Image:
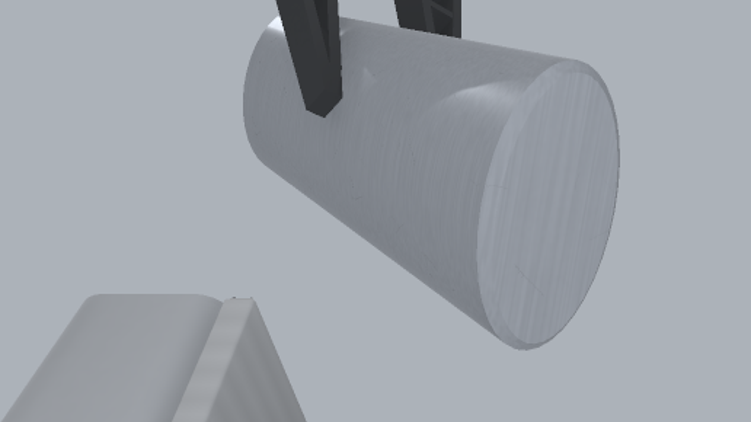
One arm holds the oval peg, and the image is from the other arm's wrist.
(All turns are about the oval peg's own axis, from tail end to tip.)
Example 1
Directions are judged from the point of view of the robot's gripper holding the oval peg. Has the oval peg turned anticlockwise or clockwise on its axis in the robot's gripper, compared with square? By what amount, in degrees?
clockwise, 17°
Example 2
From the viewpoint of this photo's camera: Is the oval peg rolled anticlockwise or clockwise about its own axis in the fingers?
anticlockwise
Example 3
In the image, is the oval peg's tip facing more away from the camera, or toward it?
toward
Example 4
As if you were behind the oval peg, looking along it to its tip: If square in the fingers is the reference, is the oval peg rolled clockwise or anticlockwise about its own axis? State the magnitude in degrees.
clockwise, 17°
